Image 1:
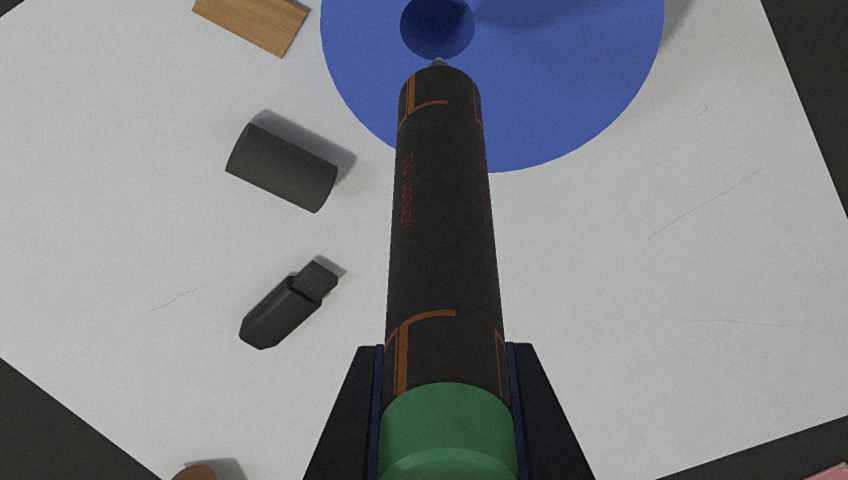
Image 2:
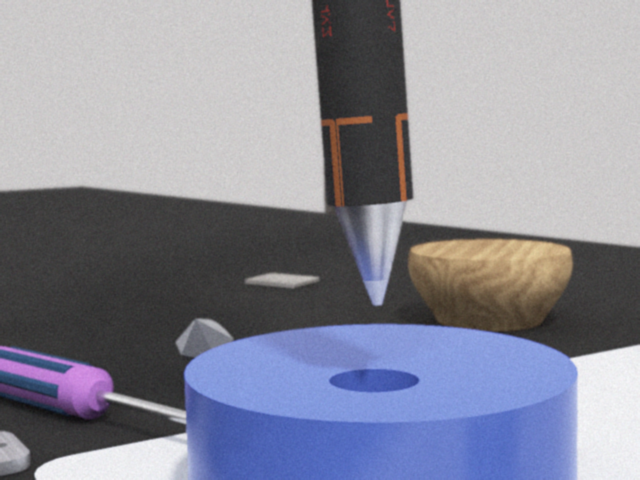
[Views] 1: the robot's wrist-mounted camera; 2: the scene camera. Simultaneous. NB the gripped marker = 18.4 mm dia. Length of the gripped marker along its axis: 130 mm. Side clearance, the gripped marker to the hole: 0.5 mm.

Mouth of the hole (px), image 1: [437, 26]
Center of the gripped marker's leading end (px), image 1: [438, 60]
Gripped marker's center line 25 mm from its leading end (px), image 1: [439, 109]
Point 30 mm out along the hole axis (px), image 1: [438, 85]
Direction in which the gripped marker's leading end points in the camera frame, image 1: [0.00, -0.59, 0.81]
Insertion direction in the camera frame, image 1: [0.00, -0.63, 0.77]
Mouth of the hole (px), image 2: [374, 380]
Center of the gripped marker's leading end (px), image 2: [377, 304]
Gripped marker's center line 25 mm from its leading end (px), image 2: [369, 187]
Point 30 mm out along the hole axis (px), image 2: [372, 241]
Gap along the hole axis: 16 mm
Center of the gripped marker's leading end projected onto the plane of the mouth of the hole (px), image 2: [378, 379]
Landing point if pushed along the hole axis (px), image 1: [438, 30]

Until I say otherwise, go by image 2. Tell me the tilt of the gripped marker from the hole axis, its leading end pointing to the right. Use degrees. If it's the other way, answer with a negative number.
3.3

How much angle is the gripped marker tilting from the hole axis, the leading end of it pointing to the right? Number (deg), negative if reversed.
3.3

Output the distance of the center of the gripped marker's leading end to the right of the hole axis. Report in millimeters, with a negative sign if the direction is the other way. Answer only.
1
